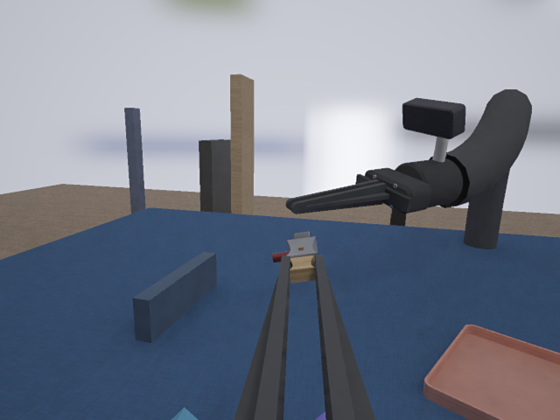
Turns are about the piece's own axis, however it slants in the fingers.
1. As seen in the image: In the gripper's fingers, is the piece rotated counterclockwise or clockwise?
Counterclockwise
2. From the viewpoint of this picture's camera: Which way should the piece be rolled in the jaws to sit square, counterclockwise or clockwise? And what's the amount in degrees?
8 deg clockwise
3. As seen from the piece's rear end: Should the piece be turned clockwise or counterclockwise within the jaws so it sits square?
Clockwise
